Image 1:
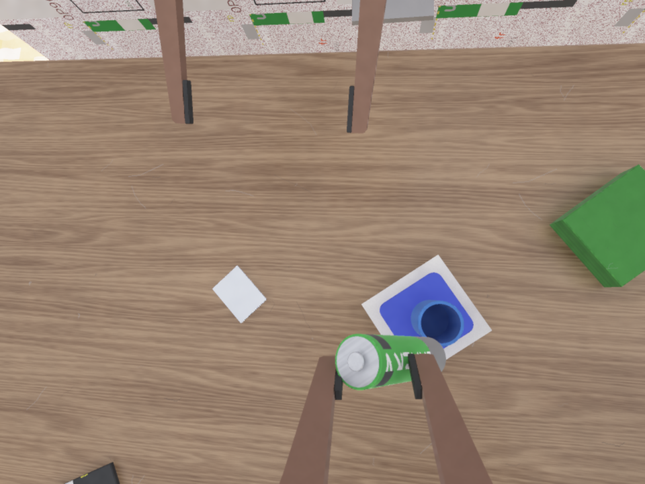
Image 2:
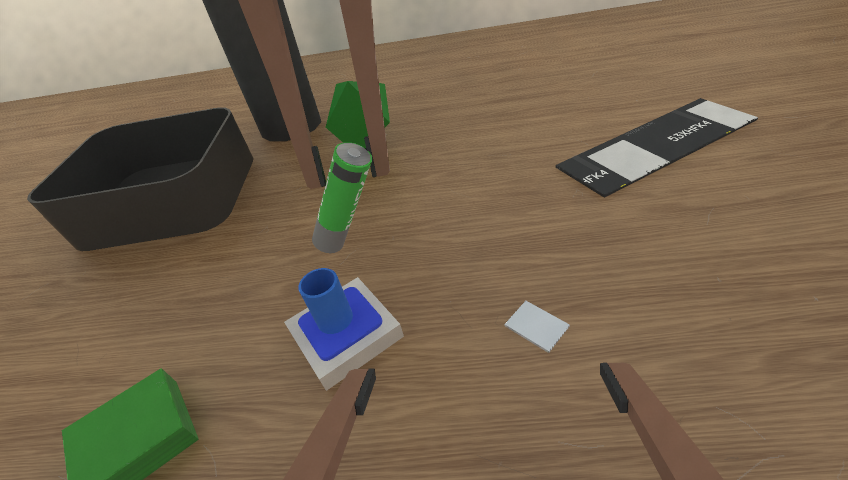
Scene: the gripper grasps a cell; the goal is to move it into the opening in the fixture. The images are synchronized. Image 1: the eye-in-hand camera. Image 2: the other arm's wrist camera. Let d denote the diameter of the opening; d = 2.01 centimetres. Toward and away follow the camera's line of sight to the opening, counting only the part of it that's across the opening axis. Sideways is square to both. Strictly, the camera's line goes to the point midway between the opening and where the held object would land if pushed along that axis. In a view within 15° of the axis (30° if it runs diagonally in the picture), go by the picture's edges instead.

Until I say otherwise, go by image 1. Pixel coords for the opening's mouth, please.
(440, 323)
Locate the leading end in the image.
(426, 356)
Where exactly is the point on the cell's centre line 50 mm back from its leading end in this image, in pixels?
(377, 360)
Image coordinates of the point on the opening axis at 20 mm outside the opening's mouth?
(448, 326)
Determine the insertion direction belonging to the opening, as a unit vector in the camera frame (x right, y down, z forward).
[0.13, 0.14, 0.98]
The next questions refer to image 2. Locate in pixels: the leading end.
(327, 241)
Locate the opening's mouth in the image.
(317, 282)
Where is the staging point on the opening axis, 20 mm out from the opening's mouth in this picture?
(306, 258)
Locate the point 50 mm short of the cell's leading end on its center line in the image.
(346, 177)
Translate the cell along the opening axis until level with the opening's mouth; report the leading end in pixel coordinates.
(336, 262)
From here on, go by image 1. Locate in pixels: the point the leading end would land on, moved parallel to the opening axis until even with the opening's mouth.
(422, 351)
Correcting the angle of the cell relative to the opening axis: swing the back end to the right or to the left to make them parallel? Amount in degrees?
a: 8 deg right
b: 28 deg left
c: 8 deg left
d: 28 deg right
d
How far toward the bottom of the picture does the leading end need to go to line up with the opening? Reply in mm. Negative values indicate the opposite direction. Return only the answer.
-14.3
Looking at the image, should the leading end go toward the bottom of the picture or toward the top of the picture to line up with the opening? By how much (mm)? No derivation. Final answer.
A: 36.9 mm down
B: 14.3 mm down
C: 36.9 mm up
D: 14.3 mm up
D
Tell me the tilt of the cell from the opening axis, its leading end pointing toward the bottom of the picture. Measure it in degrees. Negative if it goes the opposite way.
6
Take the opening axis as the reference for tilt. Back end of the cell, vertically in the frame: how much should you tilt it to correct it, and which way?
6°, down
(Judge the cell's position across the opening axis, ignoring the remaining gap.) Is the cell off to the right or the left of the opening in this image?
The left
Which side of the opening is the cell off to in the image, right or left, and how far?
Left, 10.0 mm
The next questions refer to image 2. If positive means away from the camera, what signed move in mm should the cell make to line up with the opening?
-9.5 mm
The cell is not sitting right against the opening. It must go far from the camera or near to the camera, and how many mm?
Near to the camera, by 9.5 mm.
